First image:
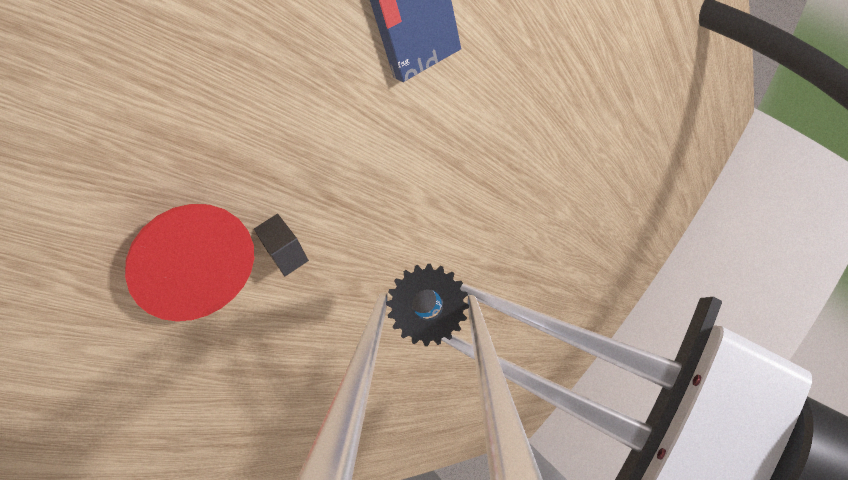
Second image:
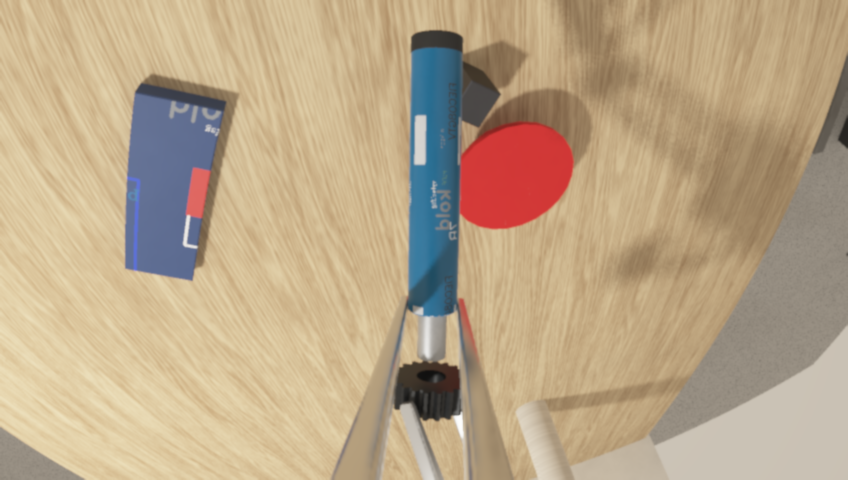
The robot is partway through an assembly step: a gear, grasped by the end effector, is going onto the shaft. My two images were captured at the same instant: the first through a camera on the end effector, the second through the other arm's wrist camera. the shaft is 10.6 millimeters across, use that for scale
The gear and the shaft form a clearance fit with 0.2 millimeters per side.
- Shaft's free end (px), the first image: (422, 299)
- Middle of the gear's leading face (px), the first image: (427, 303)
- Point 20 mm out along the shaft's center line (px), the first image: (422, 303)
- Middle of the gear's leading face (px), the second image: (431, 375)
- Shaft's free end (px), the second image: (431, 355)
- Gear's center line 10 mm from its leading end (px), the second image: (429, 399)
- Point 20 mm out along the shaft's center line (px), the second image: (430, 402)
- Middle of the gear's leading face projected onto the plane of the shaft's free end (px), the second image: (431, 358)
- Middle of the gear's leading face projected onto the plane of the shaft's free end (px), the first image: (427, 302)

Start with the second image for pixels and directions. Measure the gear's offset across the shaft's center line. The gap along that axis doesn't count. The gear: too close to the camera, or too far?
Too close

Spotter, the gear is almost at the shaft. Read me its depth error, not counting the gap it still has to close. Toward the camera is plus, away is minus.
+2.0 mm

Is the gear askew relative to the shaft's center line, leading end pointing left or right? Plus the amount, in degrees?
Right, 2.1 deg

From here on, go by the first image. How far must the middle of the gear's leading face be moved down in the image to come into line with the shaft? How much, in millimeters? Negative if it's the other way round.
-1.1
